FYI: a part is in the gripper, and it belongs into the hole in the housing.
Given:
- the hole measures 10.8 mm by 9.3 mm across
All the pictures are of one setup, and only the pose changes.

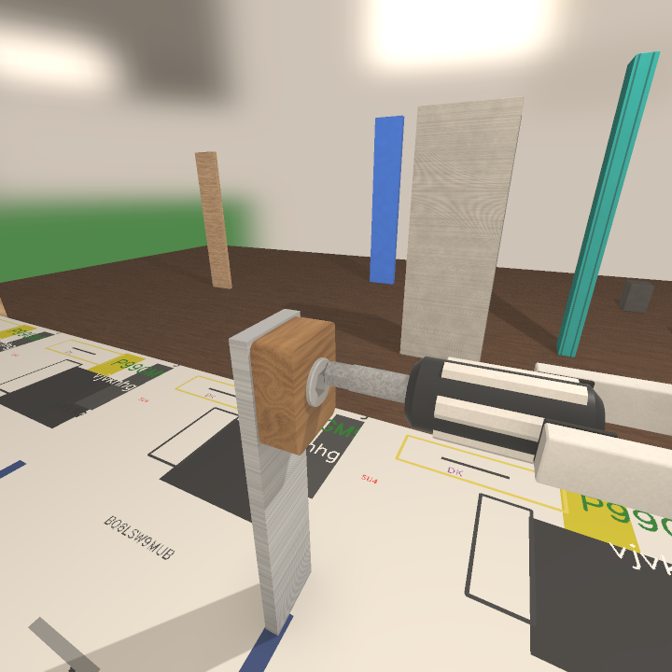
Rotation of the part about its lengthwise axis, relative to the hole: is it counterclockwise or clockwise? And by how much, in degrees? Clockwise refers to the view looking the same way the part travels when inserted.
Clockwise, 23 degrees
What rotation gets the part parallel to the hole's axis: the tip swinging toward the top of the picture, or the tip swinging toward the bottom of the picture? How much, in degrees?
0 degrees
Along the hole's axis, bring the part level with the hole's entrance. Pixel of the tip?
(327, 372)
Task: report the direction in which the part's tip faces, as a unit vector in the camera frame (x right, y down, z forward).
[-0.91, -0.15, 0.38]

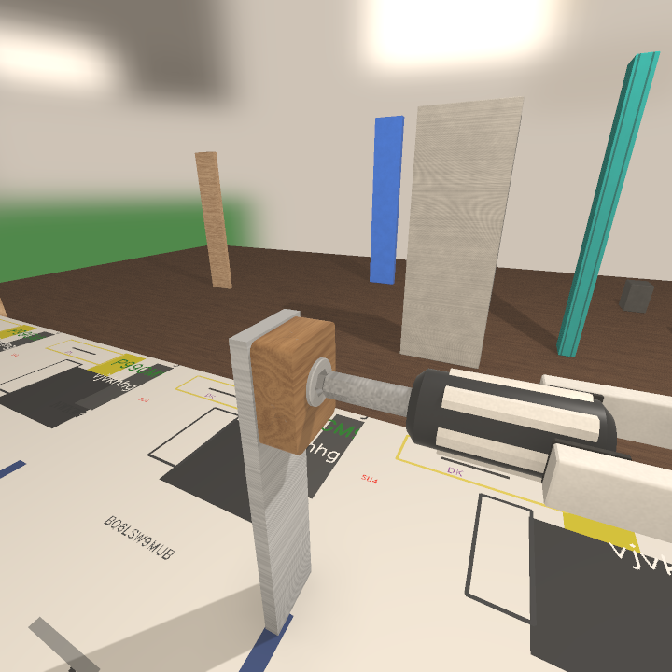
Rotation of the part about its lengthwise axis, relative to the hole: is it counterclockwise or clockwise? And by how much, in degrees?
0 degrees
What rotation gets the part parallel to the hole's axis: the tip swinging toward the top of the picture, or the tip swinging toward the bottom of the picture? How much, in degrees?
0 degrees
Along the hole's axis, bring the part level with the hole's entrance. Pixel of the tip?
(321, 382)
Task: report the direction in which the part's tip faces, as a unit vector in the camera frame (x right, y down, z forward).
[-0.91, -0.15, 0.38]

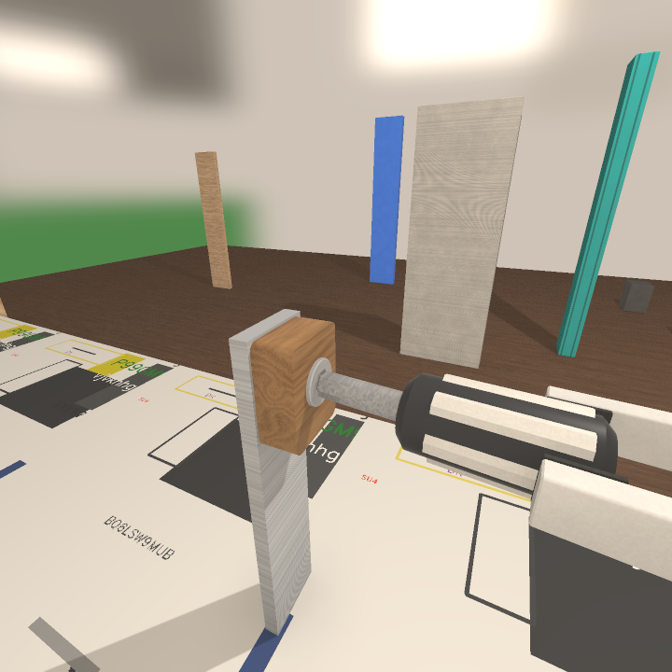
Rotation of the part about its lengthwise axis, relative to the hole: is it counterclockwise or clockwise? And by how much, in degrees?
Clockwise, 1 degree
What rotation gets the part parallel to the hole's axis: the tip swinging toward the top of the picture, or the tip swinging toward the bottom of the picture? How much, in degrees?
Down, 3 degrees
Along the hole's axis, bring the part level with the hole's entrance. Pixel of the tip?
(320, 383)
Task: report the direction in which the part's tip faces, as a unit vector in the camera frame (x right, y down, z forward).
[-0.86, -0.19, 0.47]

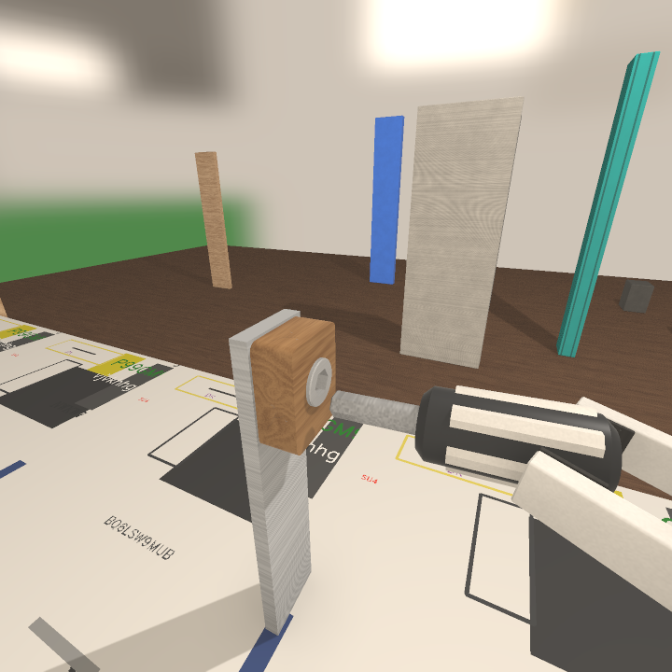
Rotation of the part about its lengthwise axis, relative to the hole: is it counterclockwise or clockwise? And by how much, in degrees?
Counterclockwise, 1 degree
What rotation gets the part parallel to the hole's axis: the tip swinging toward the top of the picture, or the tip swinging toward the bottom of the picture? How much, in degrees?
Up, 2 degrees
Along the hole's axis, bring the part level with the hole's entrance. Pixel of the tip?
(322, 400)
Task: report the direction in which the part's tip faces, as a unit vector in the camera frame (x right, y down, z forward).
[-0.92, -0.12, 0.37]

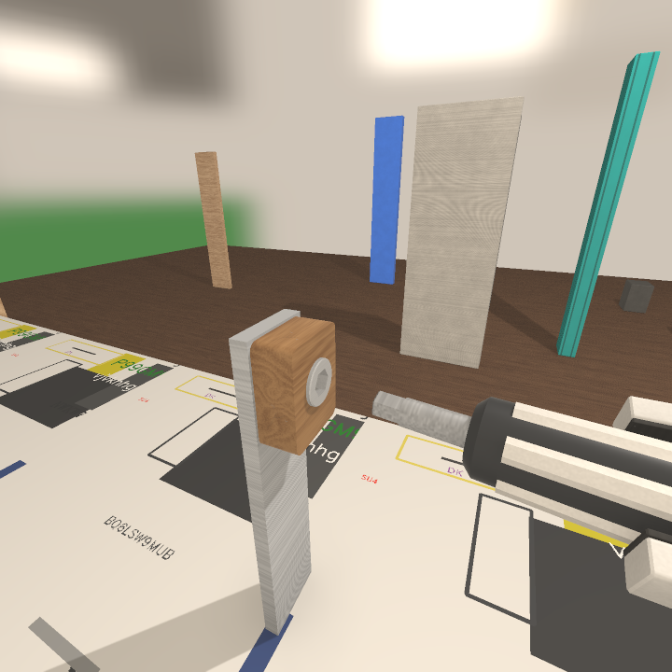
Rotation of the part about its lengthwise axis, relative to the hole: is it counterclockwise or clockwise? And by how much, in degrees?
Counterclockwise, 23 degrees
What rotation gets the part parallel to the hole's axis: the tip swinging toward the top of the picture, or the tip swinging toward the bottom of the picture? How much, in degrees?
Down, 4 degrees
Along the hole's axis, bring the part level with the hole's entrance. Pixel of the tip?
(321, 390)
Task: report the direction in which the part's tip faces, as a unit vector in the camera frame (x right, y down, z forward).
[-0.84, -0.20, 0.50]

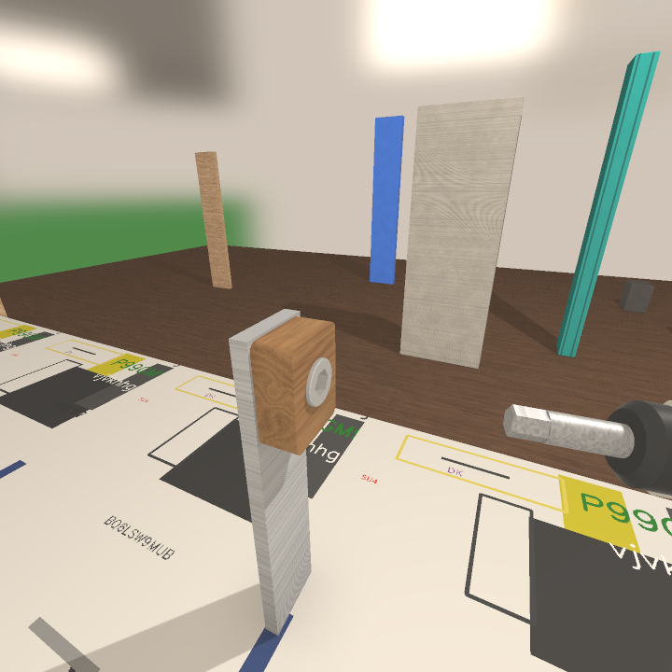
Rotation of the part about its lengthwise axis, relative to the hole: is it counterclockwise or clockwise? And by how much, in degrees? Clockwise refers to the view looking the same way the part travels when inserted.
Counterclockwise, 7 degrees
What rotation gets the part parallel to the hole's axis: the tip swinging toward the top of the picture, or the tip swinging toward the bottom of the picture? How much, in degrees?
Up, 2 degrees
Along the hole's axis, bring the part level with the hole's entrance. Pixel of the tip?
(322, 378)
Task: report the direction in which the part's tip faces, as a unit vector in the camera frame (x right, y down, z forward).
[-0.98, -0.16, 0.14]

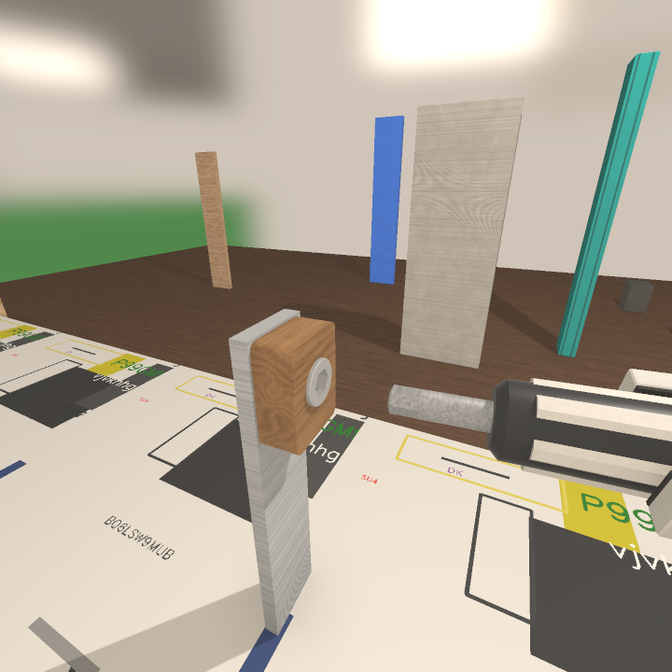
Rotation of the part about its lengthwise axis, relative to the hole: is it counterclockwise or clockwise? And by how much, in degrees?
Clockwise, 6 degrees
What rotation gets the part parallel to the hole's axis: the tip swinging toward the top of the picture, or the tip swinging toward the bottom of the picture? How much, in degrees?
Up, 3 degrees
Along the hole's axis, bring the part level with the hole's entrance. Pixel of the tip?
(321, 382)
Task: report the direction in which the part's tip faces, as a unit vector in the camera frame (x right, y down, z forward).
[-0.94, -0.12, 0.33]
